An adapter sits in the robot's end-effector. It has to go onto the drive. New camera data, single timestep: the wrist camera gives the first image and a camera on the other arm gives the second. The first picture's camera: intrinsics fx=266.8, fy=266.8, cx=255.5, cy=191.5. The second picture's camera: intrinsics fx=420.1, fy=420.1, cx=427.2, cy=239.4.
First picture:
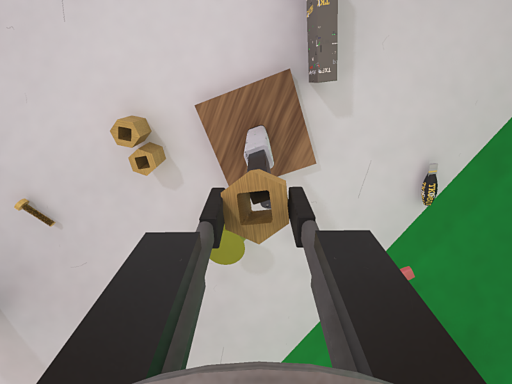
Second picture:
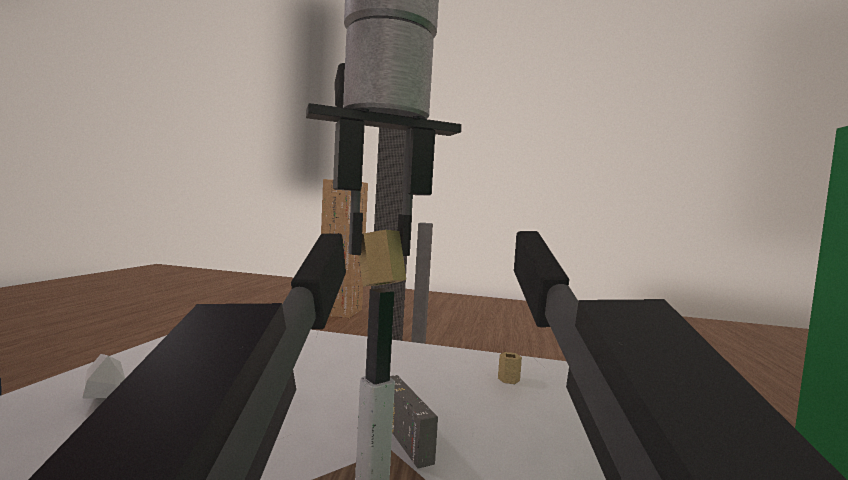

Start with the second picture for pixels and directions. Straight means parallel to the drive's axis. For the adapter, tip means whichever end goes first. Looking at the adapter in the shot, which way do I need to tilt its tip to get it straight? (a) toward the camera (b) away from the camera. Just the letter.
b
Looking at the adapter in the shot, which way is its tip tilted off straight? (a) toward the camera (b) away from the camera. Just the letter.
a
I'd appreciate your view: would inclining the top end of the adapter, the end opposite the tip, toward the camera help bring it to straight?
Yes
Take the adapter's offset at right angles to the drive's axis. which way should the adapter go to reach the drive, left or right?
left
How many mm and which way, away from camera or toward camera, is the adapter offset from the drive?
1.0 mm toward the camera.
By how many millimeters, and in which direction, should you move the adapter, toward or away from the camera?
1.0 mm away from the camera
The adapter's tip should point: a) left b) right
a
